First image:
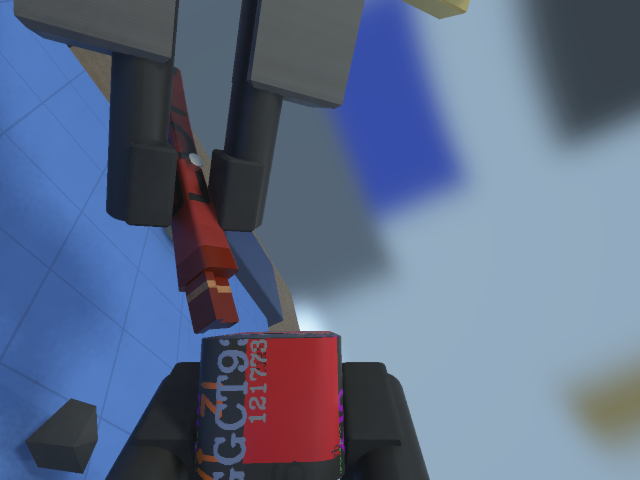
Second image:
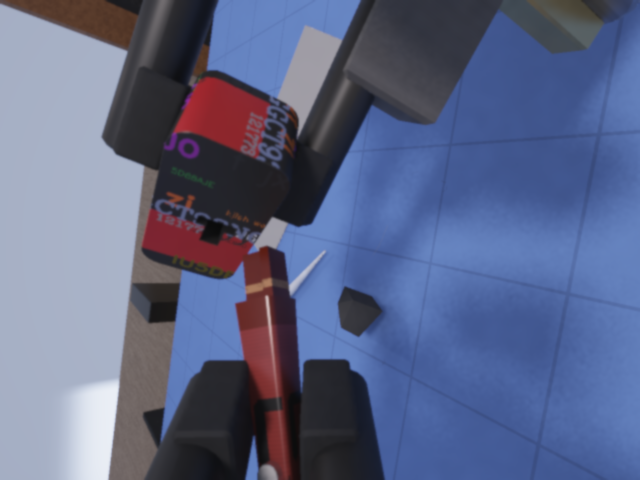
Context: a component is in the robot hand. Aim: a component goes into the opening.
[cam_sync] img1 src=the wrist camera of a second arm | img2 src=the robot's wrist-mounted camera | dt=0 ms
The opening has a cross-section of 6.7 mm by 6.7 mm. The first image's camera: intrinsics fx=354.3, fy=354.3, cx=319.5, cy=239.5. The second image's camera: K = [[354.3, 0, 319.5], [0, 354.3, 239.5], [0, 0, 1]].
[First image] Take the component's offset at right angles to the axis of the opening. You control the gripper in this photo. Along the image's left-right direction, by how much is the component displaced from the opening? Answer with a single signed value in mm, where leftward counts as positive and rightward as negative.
+9.0 mm
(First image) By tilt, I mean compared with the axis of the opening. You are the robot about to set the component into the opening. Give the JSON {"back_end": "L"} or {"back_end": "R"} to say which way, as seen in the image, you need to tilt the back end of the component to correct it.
{"back_end": "R"}
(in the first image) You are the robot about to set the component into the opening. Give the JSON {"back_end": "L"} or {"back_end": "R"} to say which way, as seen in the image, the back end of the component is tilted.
{"back_end": "L"}
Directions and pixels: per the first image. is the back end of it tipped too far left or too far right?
left
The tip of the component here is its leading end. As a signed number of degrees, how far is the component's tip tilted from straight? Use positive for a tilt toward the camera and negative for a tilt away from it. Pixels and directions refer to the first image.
+16.0°
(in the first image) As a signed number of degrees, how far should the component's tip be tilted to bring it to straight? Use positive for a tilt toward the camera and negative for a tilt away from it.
-16.0°
